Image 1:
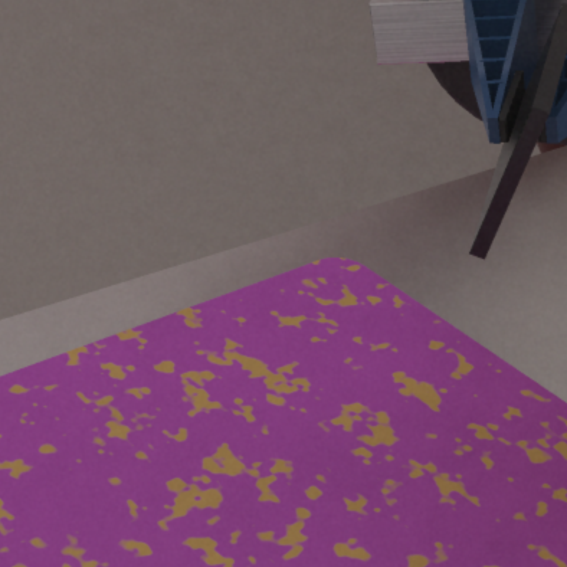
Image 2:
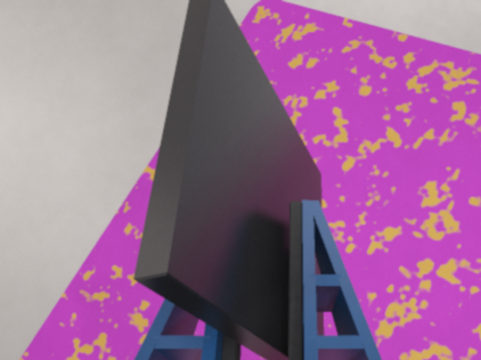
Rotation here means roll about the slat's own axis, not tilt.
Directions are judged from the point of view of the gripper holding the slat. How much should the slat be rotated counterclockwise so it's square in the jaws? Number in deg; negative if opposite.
-23.8

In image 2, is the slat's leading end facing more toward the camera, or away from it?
Away

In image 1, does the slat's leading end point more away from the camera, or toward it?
Toward

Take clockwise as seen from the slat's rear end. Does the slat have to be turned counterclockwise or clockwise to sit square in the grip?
Clockwise

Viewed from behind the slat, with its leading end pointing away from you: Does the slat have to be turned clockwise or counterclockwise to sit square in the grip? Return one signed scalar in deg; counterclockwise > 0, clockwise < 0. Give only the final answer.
-23.8
